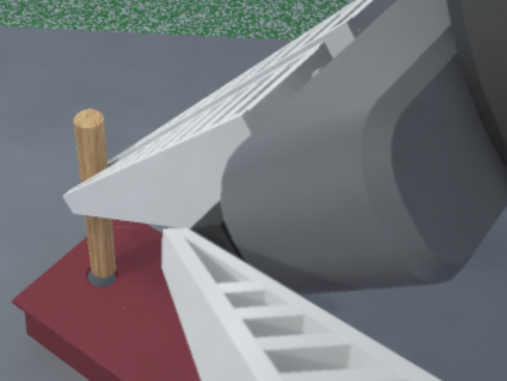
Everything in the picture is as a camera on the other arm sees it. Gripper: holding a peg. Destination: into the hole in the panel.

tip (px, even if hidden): (103, 270)
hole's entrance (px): (101, 274)
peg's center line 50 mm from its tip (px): (91, 148)
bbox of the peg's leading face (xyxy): [94, 263, 113, 277]
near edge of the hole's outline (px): (101, 285)
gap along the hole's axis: 1.7 mm
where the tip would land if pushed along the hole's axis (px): (103, 273)

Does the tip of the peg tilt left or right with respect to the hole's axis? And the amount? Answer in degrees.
right, 6°

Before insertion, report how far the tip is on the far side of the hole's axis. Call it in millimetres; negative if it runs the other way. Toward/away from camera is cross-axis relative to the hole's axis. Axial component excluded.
0.7

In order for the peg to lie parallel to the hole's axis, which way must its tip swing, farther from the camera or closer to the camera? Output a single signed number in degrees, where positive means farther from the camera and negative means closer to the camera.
2
